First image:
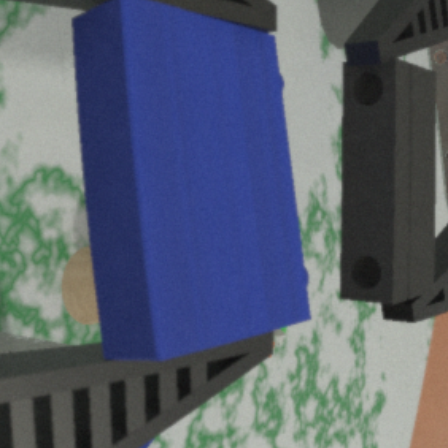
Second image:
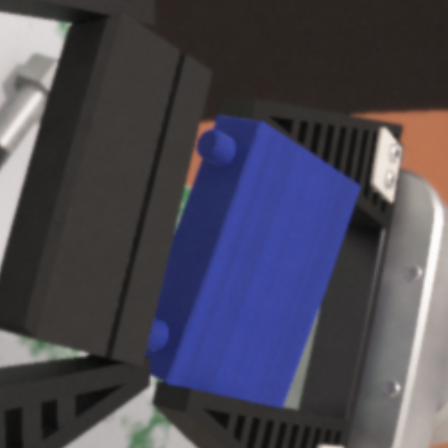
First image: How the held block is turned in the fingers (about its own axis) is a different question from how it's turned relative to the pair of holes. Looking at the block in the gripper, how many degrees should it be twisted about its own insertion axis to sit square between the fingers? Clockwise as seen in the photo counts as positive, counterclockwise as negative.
9.5°
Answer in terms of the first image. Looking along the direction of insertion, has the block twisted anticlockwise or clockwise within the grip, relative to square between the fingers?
anticlockwise
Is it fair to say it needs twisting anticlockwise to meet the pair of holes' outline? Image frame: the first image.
No
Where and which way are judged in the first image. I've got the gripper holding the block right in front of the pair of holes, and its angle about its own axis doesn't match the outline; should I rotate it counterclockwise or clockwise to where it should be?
Rotate it 9.5° clockwise.
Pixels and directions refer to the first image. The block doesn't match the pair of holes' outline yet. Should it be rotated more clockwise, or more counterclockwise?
It should be rotated more clockwise.
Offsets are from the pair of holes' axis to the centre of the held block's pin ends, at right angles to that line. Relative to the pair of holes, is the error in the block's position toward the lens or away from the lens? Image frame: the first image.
Away from the lens
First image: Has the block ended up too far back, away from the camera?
Yes
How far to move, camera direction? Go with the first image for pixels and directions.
10.1 mm toward the camera.
